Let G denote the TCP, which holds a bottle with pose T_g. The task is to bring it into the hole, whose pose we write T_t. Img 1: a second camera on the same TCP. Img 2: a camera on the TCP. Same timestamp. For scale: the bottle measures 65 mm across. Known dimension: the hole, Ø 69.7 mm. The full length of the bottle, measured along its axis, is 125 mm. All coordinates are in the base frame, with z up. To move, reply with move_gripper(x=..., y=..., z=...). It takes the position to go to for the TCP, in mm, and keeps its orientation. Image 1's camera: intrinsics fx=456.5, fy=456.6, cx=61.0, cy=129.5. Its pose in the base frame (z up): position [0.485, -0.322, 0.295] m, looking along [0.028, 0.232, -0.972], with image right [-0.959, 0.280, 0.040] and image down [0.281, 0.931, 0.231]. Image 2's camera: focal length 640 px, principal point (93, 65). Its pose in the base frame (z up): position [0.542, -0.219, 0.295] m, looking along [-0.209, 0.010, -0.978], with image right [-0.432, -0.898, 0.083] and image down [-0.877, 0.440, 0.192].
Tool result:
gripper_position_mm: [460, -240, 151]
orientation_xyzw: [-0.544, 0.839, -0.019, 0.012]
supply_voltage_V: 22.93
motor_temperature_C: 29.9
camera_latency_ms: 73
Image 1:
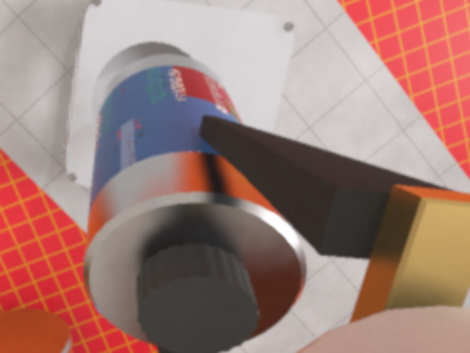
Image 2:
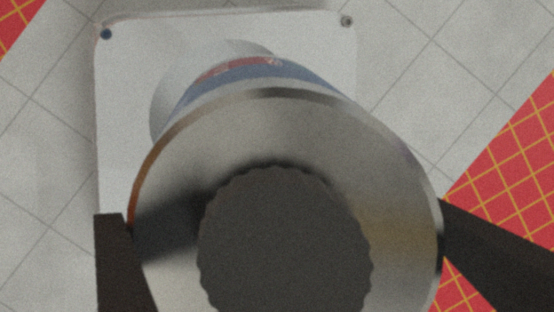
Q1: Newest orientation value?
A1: [-0.544, 0.839, -0.019, 0.012]
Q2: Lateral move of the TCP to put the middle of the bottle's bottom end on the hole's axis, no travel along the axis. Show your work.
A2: Now at [460, -240, 151]
Move by [-2, 1, 0]
x: 460 - 2 = 458
y: -240 + 1 = -239
z: 151 + 0 = 151
=> move_gripper(x=458, y=-239, z=151)
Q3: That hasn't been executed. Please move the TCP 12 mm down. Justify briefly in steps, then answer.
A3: Now at [460, -240, 151]
Move by [0, 0, -12]
x: 460 + 0 = 460
y: -240 + 0 = -240
z: 151 - 12 = 139
=> move_gripper(x=460, y=-240, z=139)
